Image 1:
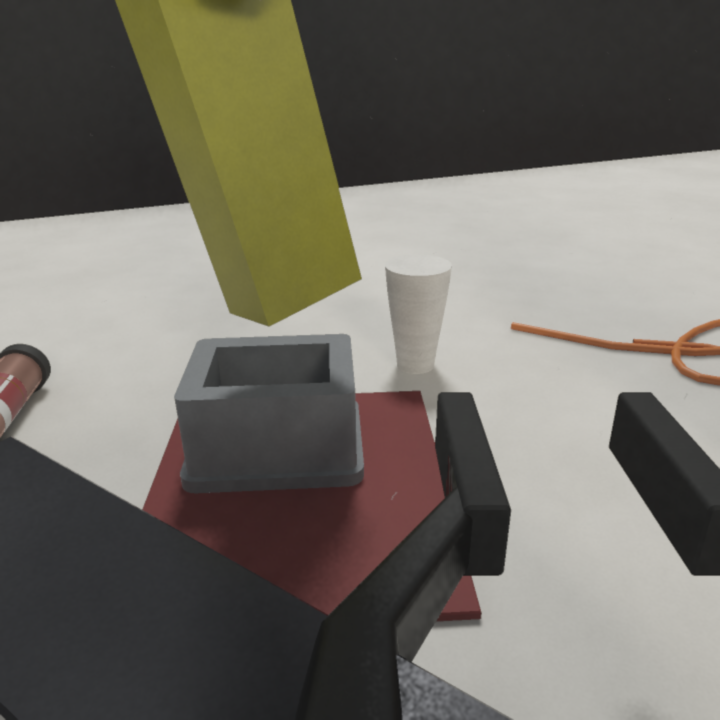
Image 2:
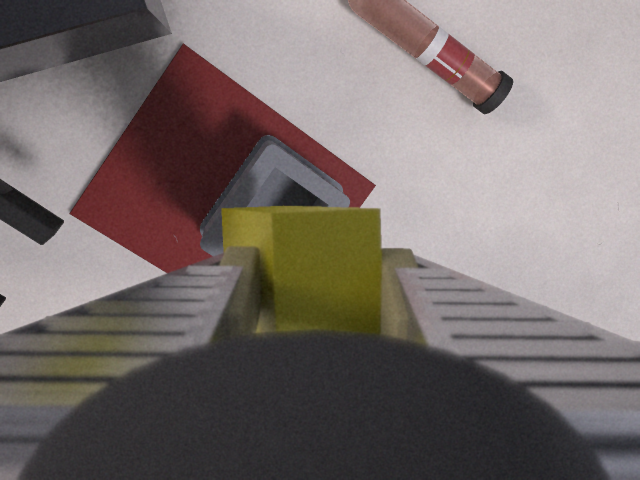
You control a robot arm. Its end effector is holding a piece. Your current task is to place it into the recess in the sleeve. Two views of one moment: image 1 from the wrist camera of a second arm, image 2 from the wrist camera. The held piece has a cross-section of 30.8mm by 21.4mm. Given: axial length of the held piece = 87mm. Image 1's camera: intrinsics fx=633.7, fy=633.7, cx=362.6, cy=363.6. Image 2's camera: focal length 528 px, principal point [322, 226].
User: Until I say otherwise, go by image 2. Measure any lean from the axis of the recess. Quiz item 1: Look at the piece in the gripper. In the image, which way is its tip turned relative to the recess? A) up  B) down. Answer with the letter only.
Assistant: B
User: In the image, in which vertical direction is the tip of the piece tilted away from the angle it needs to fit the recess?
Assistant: Down
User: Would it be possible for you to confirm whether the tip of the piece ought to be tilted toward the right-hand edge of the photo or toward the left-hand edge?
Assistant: It ought to be tilted toward the right-hand edge.
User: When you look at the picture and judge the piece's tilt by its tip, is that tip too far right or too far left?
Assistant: The tip is too far left.
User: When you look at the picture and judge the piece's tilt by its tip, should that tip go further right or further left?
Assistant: The tip should go further right.
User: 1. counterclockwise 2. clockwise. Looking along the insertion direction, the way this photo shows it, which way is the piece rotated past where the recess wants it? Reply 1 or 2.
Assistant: 1
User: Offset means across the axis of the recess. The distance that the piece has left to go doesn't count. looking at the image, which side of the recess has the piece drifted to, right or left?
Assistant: left
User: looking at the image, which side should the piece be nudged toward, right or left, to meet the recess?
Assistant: right
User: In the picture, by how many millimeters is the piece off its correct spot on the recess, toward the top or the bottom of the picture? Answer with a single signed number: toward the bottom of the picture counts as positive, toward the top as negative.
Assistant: +5 mm
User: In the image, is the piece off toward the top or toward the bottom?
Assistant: Bottom
